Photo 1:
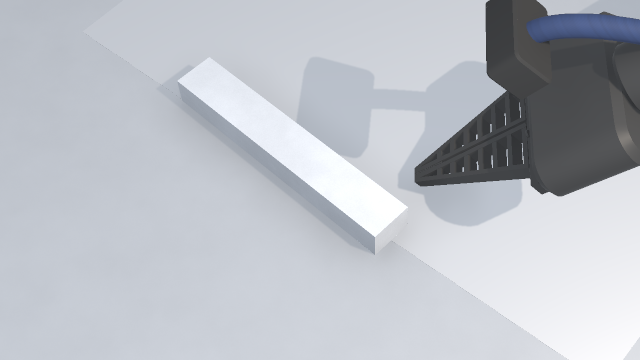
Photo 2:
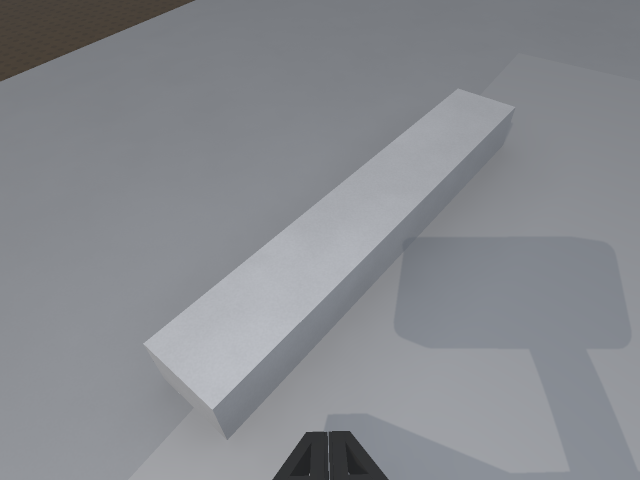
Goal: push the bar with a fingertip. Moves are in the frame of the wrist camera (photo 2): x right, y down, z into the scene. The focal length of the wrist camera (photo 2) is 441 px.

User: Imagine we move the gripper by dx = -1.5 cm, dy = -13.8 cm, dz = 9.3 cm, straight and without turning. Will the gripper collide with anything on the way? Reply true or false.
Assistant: true

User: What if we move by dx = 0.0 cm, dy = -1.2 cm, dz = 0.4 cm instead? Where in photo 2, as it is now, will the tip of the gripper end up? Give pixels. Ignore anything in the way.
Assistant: (328, 394)

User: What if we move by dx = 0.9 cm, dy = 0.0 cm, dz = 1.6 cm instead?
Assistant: (357, 420)

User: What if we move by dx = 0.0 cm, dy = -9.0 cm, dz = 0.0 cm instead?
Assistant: (328, 120)

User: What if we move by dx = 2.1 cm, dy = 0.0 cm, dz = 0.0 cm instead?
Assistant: (404, 443)
